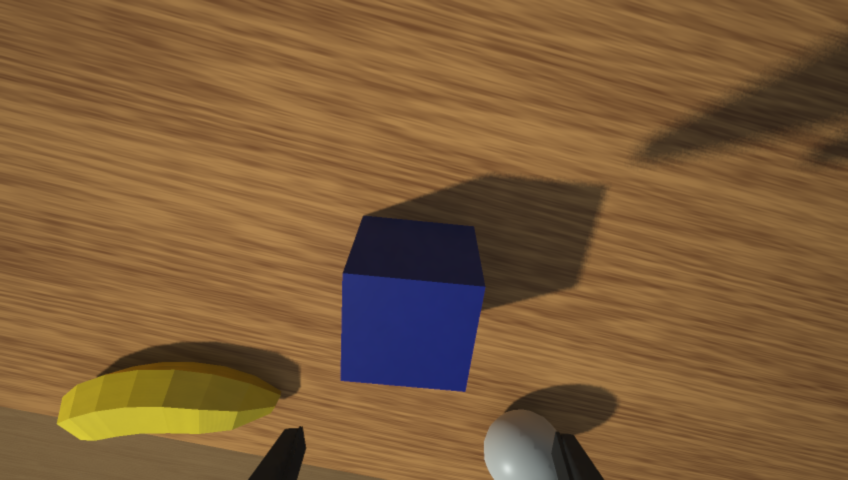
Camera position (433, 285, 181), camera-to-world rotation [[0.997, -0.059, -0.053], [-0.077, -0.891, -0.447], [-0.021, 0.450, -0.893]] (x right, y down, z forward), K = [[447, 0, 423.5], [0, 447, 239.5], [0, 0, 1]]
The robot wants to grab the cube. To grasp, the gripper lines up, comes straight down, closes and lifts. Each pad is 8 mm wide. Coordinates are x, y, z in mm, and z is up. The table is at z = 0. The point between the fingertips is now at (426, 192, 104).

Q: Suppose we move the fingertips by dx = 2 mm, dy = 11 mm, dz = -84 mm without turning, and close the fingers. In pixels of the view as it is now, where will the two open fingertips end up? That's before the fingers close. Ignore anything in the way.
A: (357, 242) and (509, 245)

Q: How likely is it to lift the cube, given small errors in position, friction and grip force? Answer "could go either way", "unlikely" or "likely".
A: could go either way

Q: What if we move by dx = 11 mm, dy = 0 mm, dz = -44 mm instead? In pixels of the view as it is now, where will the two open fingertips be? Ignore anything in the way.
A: (371, 323) and (554, 326)

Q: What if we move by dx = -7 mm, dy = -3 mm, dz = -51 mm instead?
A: (324, 321) and (498, 324)

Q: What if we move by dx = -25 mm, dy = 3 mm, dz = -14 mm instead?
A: (228, 389) and (449, 393)

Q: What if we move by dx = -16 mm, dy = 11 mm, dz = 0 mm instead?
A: (229, 408) and (486, 413)
